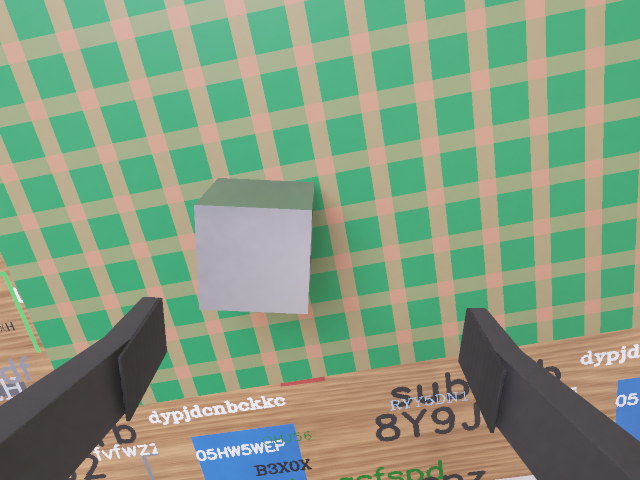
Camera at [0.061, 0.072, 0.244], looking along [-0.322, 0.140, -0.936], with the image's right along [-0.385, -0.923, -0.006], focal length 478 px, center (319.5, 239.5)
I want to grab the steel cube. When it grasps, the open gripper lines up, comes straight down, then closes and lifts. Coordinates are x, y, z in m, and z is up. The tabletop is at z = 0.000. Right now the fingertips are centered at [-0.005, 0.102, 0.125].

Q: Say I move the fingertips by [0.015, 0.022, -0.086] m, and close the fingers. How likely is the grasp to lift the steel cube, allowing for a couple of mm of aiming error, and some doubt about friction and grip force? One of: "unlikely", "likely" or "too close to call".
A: likely

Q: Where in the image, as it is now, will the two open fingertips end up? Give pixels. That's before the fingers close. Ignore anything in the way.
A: [165, 215] and [354, 221]
